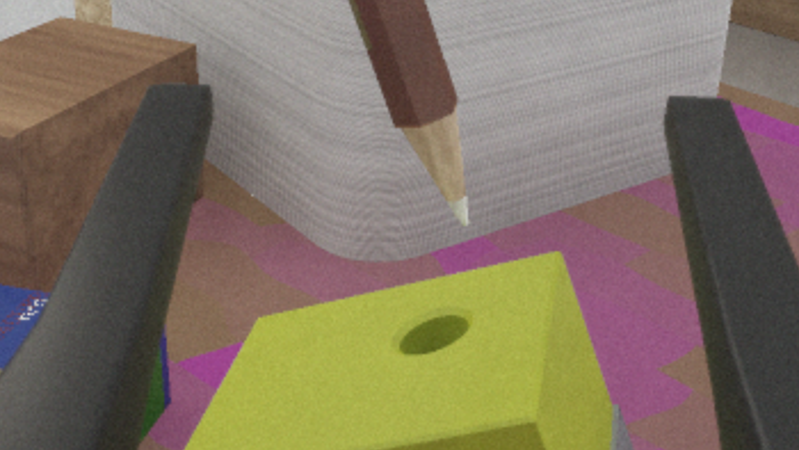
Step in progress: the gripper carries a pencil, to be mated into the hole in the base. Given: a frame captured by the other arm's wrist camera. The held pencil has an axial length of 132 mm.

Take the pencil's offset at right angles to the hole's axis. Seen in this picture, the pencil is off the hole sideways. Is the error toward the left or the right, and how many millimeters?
Toward the right, 10 mm
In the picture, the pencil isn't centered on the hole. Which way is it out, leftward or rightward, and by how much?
Rightward, 10 mm
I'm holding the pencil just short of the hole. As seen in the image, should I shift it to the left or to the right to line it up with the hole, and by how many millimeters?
To the left, 10 mm
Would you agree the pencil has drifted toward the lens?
No
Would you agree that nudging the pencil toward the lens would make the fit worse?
No
